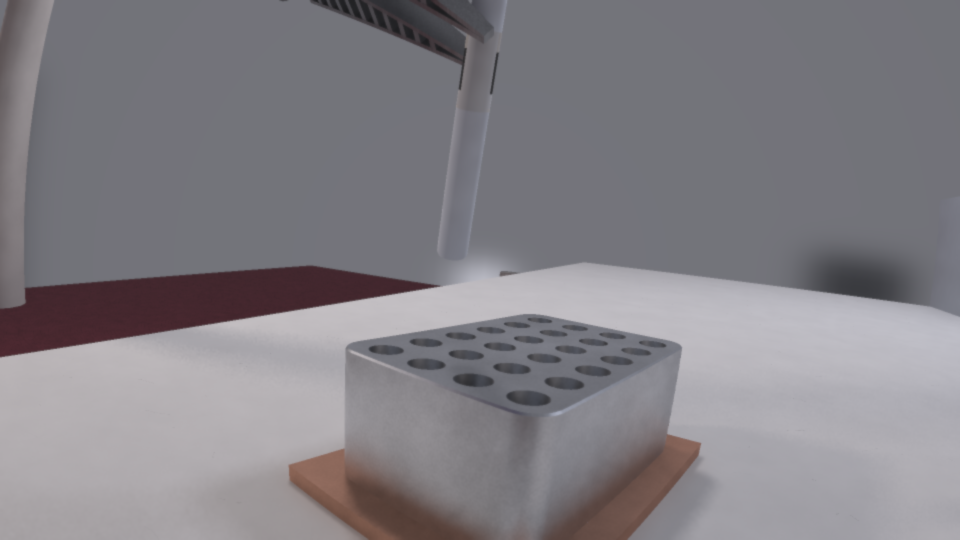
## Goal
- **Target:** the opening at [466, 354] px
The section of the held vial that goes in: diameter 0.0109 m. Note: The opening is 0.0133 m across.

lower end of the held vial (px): (451, 254)
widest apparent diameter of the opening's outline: 36 px
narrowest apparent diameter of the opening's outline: 9 px
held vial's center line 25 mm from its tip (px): (461, 188)
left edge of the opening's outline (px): (448, 353)
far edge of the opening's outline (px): (466, 350)
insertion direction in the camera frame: [-0.08, 0.99, 0.10]
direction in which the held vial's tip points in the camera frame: [-0.15, 0.89, 0.43]
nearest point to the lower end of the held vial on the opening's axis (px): (474, 256)
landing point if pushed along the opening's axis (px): (444, 353)
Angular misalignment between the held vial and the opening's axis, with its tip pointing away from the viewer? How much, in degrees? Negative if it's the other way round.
20
